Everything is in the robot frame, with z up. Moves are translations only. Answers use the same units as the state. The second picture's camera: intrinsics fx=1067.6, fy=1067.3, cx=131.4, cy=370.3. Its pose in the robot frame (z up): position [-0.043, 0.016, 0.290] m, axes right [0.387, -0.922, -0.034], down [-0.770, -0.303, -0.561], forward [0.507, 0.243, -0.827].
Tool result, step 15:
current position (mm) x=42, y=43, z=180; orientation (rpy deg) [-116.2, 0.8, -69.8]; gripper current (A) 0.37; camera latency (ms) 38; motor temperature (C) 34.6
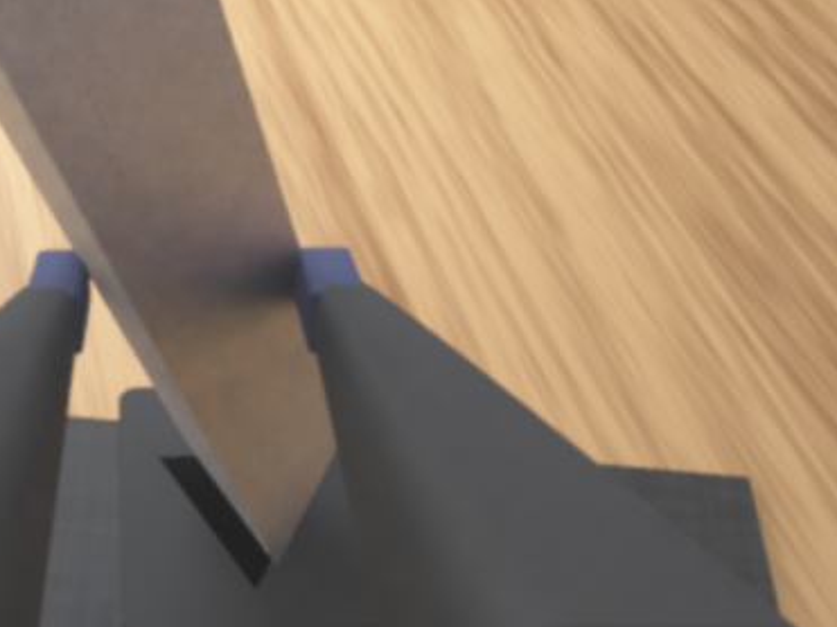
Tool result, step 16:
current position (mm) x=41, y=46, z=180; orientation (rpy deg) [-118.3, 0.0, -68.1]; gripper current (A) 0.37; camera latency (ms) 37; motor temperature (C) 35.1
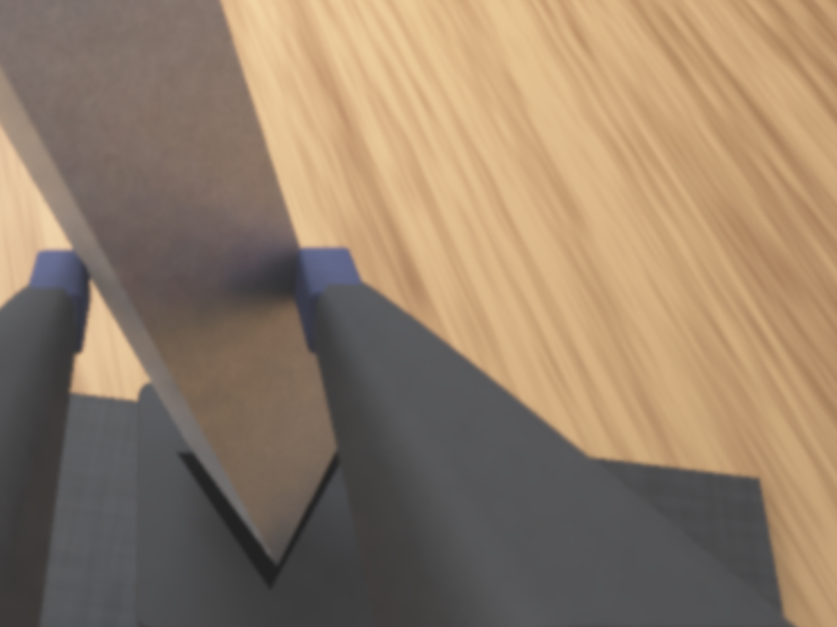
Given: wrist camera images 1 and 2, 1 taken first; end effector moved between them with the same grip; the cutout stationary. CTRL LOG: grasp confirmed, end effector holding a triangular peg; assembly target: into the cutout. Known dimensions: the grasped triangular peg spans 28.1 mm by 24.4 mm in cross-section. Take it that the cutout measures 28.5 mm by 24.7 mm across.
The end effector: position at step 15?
x=42, y=43, z=180
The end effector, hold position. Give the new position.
x=41, y=46, z=180
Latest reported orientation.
[-118.3, 0.0, -68.1]
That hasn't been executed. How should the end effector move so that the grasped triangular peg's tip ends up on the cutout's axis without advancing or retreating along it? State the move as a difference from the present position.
x=-1, y=0, z=0
